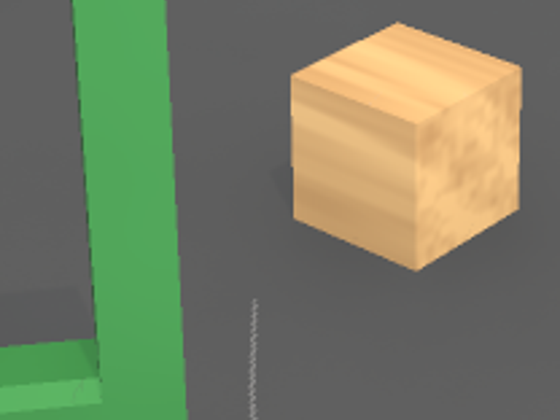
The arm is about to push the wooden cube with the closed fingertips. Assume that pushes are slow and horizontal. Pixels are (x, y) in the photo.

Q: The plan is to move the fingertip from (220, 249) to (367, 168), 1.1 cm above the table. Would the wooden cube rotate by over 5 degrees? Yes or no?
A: No

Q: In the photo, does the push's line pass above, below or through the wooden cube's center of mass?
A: Through it

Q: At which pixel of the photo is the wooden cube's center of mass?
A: (406, 143)
